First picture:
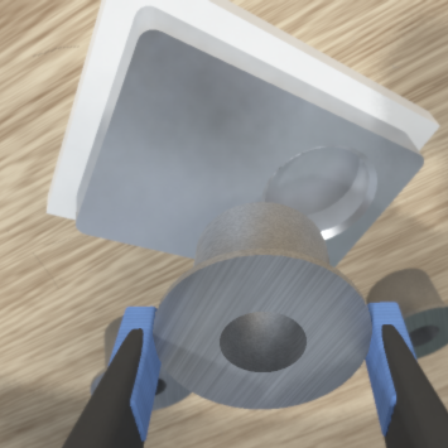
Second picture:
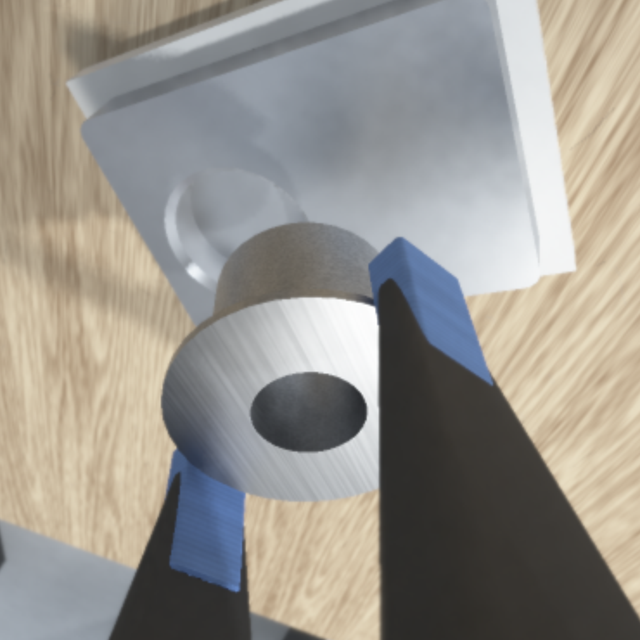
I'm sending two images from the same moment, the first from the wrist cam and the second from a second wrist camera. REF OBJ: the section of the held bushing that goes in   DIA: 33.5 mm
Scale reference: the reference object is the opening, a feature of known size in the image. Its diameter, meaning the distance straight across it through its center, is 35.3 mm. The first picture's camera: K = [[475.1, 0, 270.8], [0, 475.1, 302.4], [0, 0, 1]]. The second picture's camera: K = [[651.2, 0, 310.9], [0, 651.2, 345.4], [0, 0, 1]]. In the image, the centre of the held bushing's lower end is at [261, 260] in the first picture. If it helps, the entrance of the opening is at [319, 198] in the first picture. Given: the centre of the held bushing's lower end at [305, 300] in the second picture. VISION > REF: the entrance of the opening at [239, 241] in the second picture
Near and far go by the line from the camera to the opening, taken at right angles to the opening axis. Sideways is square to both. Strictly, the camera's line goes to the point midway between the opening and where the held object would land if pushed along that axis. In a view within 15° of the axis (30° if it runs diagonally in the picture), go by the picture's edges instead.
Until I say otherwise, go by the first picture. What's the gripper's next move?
Tilt the held bushing's tail end 7° to the right and 14° away from the viewer, pivoting on its leading end. Shift the held bushing 21 mm to the right and 19 mm away from the viewer. Then slide it straight in.
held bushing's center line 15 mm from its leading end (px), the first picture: [262, 299]
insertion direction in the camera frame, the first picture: [-0.22, -0.77, 0.60]
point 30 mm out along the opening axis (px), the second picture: [193, 318]
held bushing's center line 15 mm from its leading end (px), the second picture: [307, 353]
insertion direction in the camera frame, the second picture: [0.25, -0.66, 0.71]
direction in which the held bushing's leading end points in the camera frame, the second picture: [-0.02, -0.66, 0.75]
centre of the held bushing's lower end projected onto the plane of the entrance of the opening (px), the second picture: [343, 208]
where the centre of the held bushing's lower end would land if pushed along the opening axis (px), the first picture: [237, 178]
